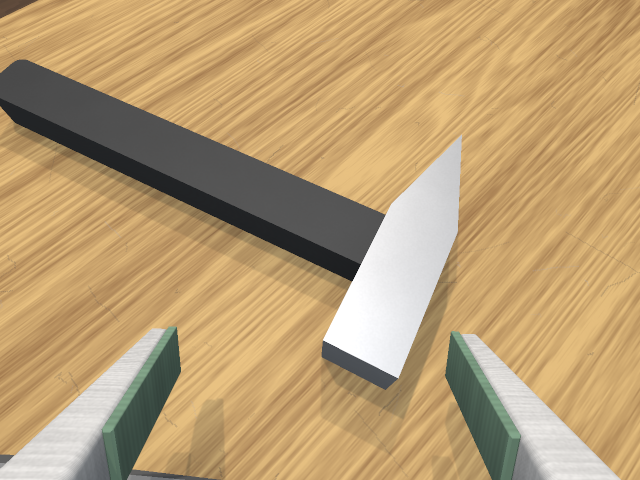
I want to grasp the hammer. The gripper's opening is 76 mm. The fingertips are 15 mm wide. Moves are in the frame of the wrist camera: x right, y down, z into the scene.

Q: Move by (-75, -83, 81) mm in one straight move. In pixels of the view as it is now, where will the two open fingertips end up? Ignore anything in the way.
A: (77, 128) and (238, 132)

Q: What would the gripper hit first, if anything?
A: The hammer

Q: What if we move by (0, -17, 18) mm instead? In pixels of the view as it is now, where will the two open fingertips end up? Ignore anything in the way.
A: (197, 281) and (431, 285)

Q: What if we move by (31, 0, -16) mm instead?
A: (284, 366) and (593, 371)
